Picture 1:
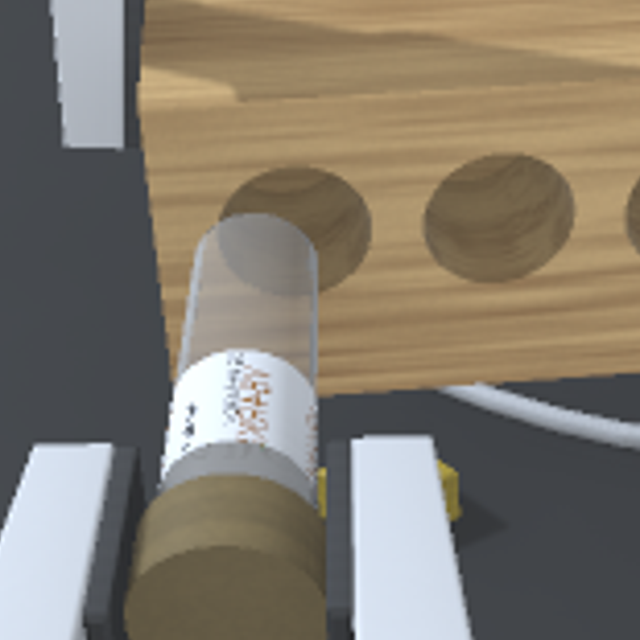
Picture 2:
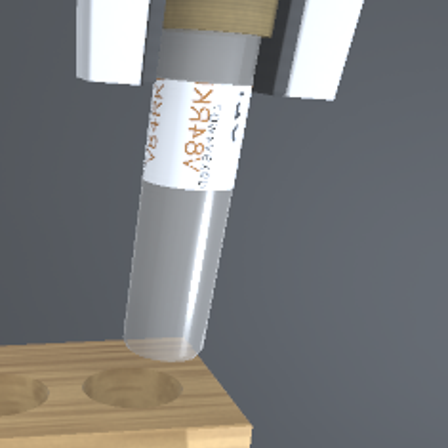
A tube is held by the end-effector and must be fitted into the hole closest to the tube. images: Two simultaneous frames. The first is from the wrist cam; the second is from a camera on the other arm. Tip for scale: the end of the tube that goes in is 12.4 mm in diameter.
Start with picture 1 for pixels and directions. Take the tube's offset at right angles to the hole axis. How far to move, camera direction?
2 mm away from the camera.
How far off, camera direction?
2 mm too close to the camera.
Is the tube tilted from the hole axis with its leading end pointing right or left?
right
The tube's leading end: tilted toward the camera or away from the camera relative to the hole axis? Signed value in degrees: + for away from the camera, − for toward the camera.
3
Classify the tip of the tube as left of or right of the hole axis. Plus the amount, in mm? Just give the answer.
4 mm left
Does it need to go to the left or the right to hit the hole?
right
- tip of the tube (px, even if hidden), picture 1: (256,262)
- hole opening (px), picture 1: (294,233)
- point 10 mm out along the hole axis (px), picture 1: (301,288)
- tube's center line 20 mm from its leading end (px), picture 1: (247,378)
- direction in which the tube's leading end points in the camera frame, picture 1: [-0.01, -0.59, 0.80]
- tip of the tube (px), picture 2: (161,347)
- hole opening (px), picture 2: (132,386)
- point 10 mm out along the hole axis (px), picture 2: (134,327)
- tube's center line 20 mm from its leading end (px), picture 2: (182,215)
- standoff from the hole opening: 7 mm
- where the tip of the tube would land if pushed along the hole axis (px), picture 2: (159,389)
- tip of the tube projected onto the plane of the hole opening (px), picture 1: (253,223)
